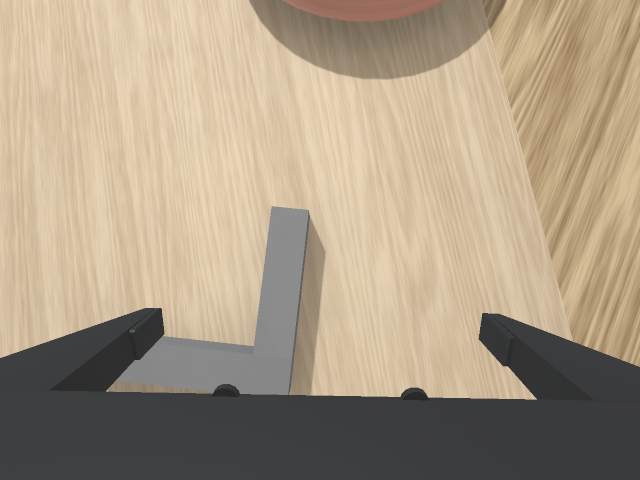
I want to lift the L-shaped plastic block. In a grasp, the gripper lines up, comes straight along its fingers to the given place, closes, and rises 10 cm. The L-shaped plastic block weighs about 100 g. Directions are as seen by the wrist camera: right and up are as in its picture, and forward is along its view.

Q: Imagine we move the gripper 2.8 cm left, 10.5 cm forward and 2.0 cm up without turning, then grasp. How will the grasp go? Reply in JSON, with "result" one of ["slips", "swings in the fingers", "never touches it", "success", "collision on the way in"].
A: {"result": "success"}

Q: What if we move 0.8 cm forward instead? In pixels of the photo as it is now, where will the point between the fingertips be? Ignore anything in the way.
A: (321, 317)

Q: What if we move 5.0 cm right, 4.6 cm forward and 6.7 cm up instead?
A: (420, 162)

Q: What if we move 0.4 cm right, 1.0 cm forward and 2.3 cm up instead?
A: (331, 256)

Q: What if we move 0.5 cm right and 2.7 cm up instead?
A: (335, 245)
